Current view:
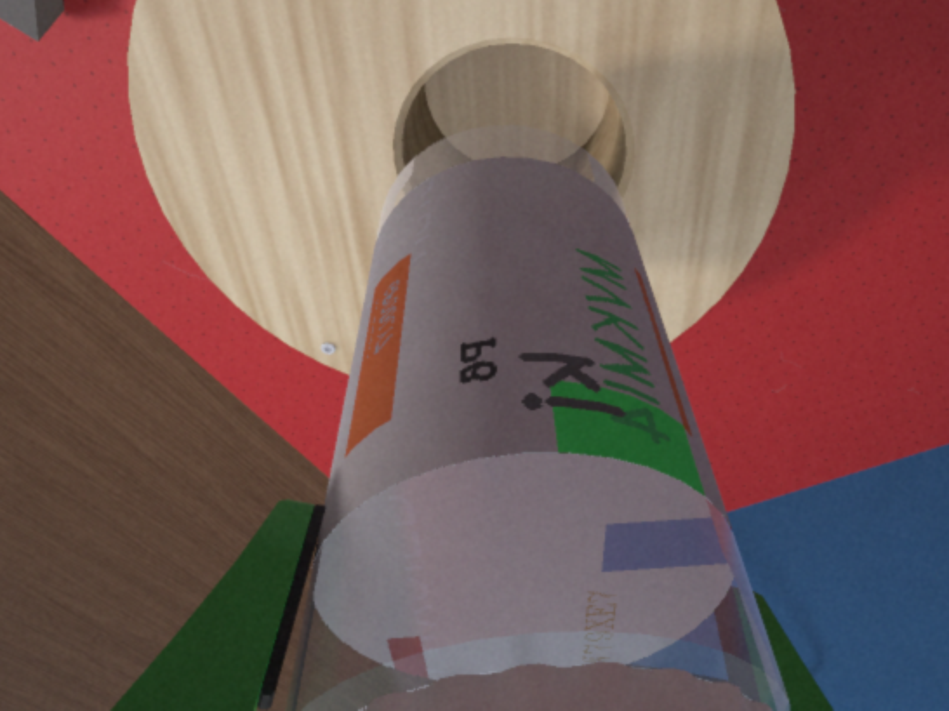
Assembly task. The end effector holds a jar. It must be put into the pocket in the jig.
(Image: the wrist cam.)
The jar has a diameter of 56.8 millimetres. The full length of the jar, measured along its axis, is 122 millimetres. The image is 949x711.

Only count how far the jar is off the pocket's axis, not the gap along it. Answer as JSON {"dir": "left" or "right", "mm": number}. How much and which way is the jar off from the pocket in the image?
{"dir": "left", "mm": 1.5}
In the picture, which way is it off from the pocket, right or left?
left
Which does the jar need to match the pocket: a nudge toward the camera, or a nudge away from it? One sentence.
It needs a nudge toward the camera.
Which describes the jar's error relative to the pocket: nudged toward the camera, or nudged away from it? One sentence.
It's nudged away from the camera.
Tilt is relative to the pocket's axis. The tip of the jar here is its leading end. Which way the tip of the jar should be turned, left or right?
It should be turned to the right.
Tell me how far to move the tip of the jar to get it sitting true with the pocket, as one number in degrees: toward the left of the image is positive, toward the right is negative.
-4°
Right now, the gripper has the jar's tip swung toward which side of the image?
Left
